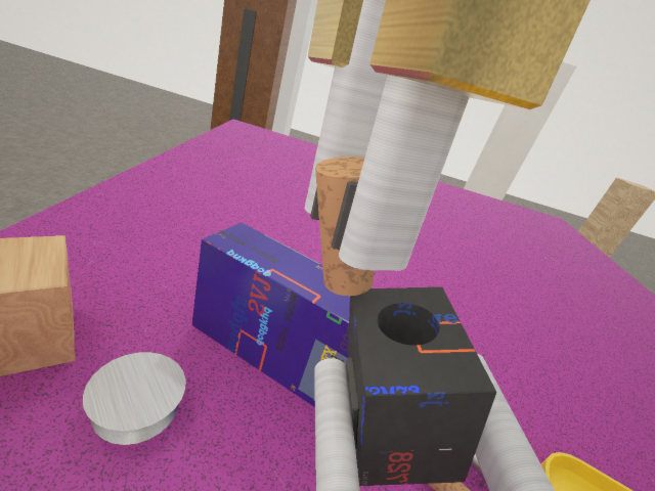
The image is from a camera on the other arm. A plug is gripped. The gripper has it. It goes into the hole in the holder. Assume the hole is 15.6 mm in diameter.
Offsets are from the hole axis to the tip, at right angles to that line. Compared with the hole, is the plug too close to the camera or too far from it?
Too far
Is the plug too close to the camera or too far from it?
Too far
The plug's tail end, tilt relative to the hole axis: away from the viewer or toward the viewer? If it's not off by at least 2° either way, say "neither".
neither
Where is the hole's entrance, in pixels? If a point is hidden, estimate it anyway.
(407, 322)
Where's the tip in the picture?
(348, 280)
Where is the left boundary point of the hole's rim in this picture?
(377, 319)
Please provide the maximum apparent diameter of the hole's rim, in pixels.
63
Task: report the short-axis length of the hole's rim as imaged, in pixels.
41
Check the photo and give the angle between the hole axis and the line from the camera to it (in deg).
48.7
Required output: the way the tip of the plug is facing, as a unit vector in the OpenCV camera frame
[0.03, 0.86, 0.51]
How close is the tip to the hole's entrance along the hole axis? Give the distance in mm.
4.2 mm
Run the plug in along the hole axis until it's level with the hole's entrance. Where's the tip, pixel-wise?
(348, 292)
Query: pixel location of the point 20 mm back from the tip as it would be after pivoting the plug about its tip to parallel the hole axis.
(350, 215)
